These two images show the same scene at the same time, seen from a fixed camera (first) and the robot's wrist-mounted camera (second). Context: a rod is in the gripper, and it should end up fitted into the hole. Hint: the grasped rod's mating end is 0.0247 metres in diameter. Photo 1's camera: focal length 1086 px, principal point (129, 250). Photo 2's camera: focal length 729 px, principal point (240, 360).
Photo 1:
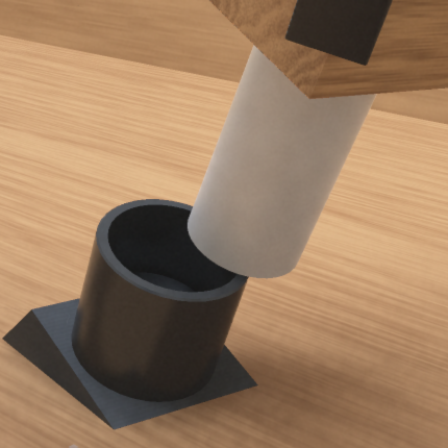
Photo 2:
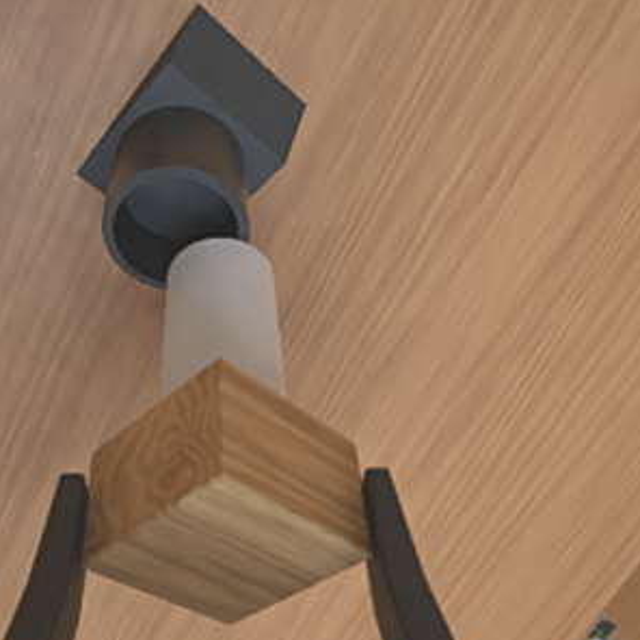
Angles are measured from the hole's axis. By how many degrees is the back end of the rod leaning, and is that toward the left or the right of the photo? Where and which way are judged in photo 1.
3°, toward the right.
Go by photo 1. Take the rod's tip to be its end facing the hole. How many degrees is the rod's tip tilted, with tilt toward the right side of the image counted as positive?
-3°
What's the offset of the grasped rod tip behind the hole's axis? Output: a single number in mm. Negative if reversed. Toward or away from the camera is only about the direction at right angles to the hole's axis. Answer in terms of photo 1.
9
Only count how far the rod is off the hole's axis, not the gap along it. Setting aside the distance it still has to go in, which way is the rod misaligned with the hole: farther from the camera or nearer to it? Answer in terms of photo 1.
Farther
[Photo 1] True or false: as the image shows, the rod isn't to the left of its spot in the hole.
True
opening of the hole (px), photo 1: (174, 246)
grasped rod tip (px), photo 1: (243, 238)
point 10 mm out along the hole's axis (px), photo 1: (186, 207)
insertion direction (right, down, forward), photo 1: [-0.21, 0.77, 0.61]
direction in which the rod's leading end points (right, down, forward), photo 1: [-0.25, 0.75, 0.61]
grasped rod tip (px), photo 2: (220, 281)
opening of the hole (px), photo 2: (176, 233)
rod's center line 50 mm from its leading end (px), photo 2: (224, 455)
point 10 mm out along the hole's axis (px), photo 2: (174, 260)
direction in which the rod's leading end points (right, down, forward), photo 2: [-0.03, -0.72, 0.69]
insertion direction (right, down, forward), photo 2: [-0.03, -0.69, 0.73]
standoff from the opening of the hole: 1 mm
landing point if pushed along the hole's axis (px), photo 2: (220, 279)
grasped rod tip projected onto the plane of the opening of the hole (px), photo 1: (242, 241)
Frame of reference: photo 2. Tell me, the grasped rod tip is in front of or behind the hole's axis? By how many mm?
behind, 12 mm
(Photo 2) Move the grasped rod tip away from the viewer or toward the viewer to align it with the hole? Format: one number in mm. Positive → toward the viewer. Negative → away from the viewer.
12
